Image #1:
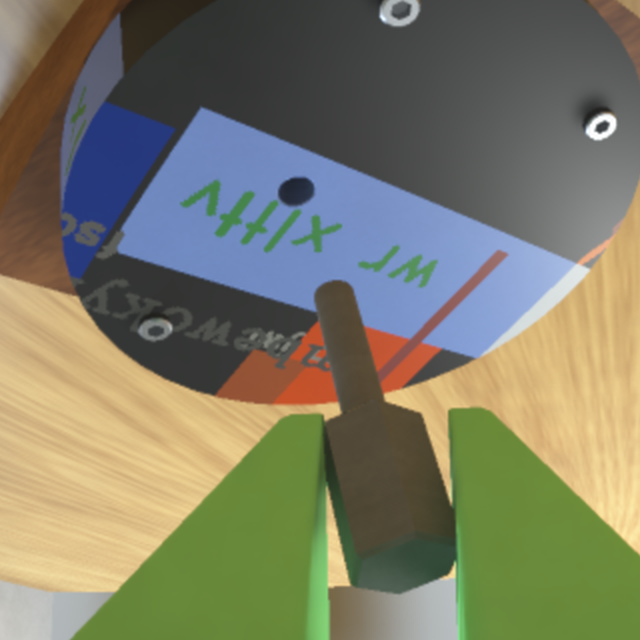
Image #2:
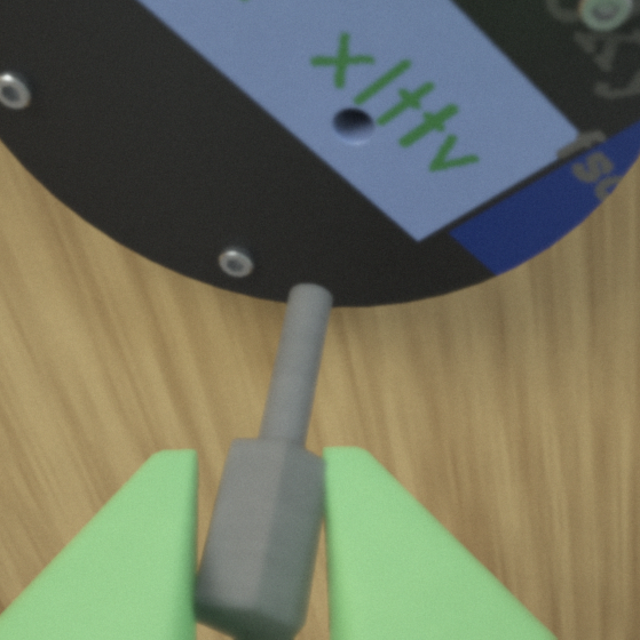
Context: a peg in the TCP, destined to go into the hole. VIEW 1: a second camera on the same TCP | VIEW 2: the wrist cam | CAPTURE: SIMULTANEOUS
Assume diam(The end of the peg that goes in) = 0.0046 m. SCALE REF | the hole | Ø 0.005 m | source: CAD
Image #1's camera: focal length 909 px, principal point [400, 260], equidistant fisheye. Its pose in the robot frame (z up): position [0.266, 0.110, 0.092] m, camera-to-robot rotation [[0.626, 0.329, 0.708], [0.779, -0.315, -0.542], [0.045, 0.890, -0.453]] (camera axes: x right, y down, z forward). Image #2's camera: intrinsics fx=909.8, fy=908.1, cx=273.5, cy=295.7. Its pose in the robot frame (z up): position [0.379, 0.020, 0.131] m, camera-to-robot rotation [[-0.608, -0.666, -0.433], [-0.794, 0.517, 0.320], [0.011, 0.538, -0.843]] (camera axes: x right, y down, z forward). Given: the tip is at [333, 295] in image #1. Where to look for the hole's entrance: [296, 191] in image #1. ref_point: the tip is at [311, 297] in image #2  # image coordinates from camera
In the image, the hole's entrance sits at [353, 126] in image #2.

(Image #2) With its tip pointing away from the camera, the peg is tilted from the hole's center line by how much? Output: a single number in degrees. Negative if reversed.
-4.9
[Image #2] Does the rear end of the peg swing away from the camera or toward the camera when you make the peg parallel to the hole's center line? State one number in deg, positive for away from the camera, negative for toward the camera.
-4.9
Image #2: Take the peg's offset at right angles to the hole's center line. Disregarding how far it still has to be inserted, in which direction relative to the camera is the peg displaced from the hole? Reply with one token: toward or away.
away
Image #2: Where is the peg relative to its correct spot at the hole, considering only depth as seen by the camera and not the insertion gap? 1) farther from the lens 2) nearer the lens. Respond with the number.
1
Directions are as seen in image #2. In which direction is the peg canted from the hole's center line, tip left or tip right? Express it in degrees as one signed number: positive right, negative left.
-3.1
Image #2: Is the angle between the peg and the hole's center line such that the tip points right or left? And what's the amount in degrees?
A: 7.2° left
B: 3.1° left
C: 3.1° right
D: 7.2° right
B
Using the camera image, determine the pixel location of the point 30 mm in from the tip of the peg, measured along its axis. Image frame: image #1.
[393, 520]
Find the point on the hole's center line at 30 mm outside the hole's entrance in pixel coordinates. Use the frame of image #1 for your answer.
[349, 368]
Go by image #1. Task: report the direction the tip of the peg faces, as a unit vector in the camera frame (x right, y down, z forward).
[-0.23, -0.65, 0.73]
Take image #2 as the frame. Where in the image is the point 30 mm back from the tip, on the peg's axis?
[255, 567]
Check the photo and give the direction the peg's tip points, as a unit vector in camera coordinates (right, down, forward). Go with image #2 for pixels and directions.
[0.19, -0.79, 0.59]
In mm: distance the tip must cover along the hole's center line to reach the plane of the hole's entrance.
23.5 mm
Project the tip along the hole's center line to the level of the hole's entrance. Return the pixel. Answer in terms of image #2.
[348, 160]
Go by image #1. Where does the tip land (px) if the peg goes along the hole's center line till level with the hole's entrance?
[293, 161]
